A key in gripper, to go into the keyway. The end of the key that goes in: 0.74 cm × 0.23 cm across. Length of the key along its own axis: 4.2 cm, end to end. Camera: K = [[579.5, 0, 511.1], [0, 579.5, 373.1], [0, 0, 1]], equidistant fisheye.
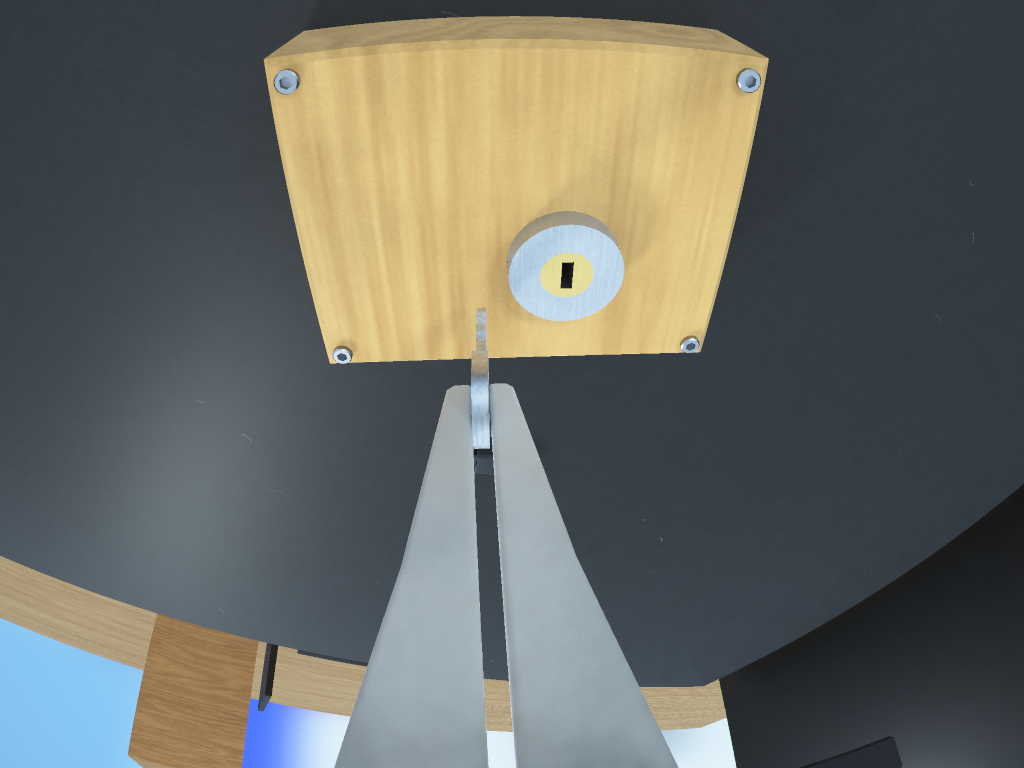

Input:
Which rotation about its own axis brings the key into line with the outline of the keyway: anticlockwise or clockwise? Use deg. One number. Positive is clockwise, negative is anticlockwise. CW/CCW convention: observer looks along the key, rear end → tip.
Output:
0
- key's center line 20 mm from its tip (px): (481, 361)
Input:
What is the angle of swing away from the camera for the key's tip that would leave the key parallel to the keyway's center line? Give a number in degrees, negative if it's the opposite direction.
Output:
-2
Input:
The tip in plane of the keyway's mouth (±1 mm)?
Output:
yes
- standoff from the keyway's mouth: 0.2 mm
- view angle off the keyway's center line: 35°
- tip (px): (481, 311)
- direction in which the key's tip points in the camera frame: [-0.04, -0.66, 0.75]
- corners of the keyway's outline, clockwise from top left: (562, 262), (573, 262), (571, 288), (560, 288)
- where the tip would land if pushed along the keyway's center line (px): (481, 310)
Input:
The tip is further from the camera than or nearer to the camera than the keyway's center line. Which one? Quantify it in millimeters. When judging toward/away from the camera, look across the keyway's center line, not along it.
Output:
7.9 mm further
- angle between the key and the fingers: 2°
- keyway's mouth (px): (567, 275)
